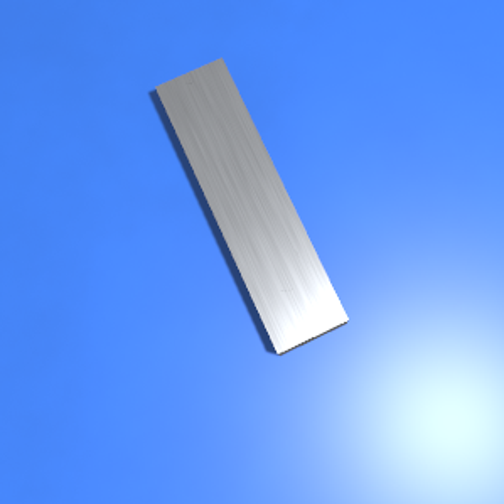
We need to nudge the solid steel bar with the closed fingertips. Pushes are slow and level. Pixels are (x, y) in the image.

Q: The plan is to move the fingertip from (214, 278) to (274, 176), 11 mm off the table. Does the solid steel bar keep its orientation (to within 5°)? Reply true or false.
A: false
